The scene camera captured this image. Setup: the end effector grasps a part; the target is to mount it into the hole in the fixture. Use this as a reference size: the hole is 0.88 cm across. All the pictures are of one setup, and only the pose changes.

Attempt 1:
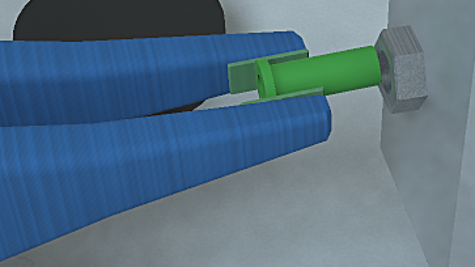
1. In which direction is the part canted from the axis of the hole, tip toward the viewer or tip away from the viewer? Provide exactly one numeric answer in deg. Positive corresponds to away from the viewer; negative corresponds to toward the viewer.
0
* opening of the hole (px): (385, 72)
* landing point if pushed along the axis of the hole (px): (376, 65)
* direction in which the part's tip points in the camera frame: [0.97, -0.20, 0.15]
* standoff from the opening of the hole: 0 mm

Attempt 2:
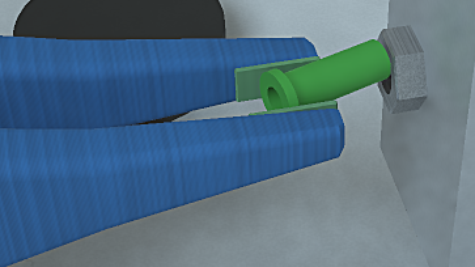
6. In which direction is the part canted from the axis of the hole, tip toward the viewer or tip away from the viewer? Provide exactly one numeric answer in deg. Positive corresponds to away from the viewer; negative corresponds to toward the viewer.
16
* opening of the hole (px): (385, 72)
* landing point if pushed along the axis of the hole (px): (385, 58)
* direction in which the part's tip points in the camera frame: [0.85, -0.34, 0.40]
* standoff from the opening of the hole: 2 mm

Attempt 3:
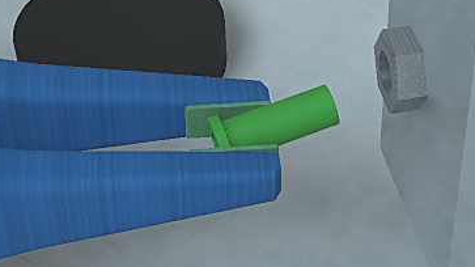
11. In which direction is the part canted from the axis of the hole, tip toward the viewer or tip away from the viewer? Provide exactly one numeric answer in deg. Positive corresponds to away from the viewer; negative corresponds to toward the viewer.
0
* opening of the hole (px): (385, 72)
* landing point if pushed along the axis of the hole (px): (391, 94)
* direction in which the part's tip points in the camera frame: [0.93, -0.34, 0.14]
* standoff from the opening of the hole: 12 mm

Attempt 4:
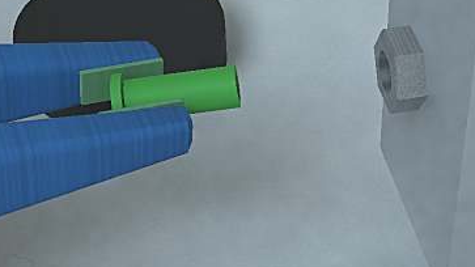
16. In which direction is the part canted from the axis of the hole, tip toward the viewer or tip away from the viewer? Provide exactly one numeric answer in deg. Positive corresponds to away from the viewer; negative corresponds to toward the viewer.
-12
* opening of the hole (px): (385, 72)
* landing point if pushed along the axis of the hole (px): (385, 63)
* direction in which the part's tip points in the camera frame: [0.99, -0.13, -0.05]
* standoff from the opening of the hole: 30 mm

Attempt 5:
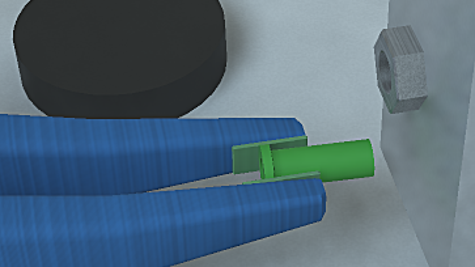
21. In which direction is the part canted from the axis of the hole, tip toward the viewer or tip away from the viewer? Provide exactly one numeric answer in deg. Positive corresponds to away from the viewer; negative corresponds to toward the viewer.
-3
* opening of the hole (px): (385, 72)
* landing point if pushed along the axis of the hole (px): (372, 157)
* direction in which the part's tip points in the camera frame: [0.99, -0.11, 0.10]
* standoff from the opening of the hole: 0 mm

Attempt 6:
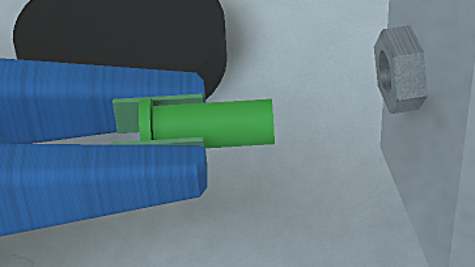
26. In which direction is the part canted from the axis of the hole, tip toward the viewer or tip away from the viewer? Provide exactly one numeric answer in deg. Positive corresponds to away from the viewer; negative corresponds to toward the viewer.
-8
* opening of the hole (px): (385, 72)
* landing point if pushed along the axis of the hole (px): (410, 99)
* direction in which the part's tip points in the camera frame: [1.00, -0.06, 0.02]
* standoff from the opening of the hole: 26 mm

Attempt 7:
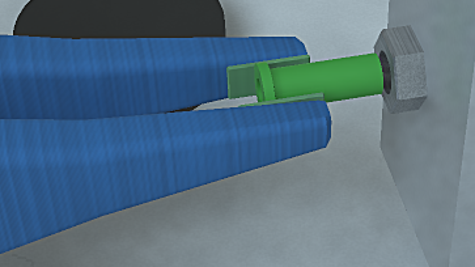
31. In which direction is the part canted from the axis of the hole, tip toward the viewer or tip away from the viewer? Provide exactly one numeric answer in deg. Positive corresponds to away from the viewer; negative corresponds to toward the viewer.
0
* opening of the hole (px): (385, 72)
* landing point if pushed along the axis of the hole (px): (385, 72)
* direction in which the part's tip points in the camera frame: [0.98, -0.16, 0.15]
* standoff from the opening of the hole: 2 mm

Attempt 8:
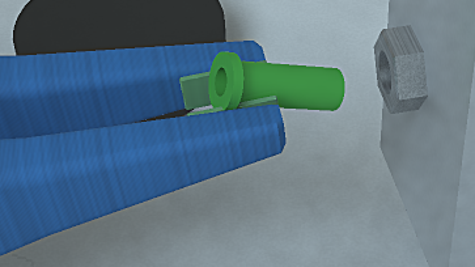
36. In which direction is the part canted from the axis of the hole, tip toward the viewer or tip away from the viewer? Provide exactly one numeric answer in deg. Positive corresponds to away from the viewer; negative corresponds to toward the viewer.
18
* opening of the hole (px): (385, 72)
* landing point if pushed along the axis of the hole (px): (393, 80)
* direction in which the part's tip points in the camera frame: [0.89, 0.04, 0.45]
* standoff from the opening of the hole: 12 mm
